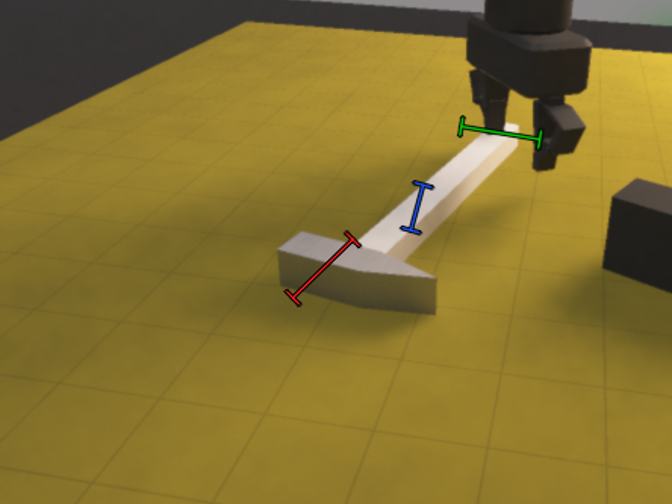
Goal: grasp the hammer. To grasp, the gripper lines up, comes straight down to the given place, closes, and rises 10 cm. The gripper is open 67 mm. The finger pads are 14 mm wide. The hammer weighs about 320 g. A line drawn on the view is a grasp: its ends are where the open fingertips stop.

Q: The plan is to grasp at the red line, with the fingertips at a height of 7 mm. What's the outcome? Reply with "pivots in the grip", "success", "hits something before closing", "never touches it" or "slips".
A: success
